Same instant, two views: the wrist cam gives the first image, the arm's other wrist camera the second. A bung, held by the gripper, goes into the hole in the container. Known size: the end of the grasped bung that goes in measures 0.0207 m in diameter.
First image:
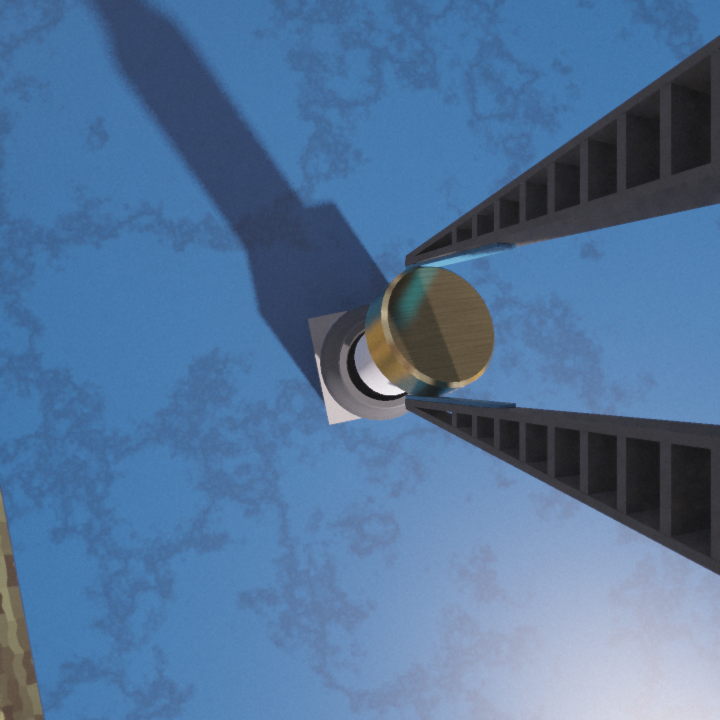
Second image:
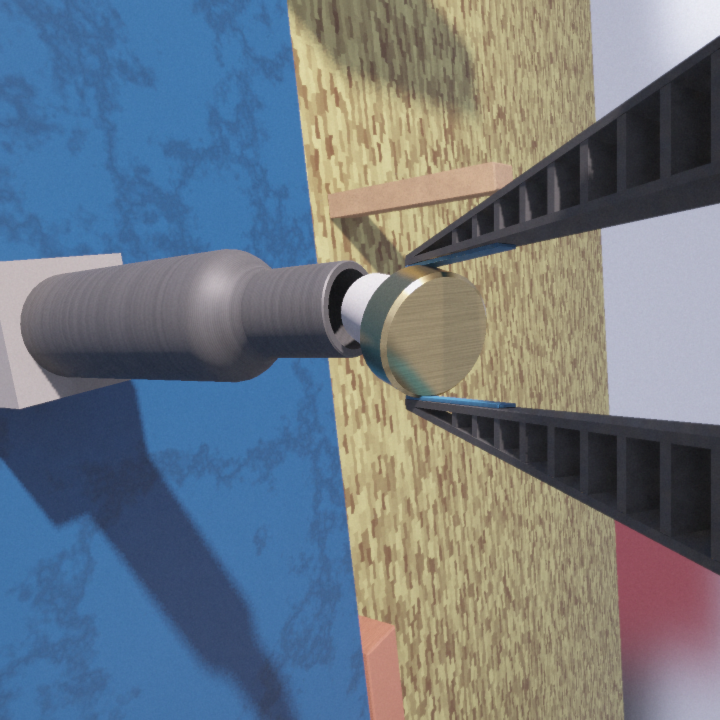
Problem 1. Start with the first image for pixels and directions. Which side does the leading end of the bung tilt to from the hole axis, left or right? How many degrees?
left, 22.5°
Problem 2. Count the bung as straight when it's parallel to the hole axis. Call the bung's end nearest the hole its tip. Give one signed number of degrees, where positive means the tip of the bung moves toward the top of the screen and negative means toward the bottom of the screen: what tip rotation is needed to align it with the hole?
17.1
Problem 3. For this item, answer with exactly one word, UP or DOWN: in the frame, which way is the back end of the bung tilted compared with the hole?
UP
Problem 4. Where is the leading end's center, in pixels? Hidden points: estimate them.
[386, 361]
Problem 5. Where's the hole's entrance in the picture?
[385, 361]
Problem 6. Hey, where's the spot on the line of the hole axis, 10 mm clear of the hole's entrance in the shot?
[387, 361]
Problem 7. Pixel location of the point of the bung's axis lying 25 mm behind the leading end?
[434, 328]
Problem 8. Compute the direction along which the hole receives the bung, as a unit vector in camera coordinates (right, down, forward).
[-0.01, 0.00, 1.00]
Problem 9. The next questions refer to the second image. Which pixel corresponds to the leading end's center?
[372, 308]
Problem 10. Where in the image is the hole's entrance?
[353, 309]
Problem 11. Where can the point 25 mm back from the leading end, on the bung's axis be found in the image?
[429, 333]
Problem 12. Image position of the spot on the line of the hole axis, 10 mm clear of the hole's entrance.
[385, 307]
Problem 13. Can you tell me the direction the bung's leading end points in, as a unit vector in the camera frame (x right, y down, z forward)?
[-0.49, -0.29, 0.82]
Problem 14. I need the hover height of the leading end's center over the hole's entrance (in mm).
6.1 mm
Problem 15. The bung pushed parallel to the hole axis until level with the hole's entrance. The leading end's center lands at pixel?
[353, 309]
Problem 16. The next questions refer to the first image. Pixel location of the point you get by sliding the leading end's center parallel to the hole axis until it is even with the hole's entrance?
[385, 361]
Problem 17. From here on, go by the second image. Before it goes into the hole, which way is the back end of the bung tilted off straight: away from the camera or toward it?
The back end is tilted 25.2° toward the camera.
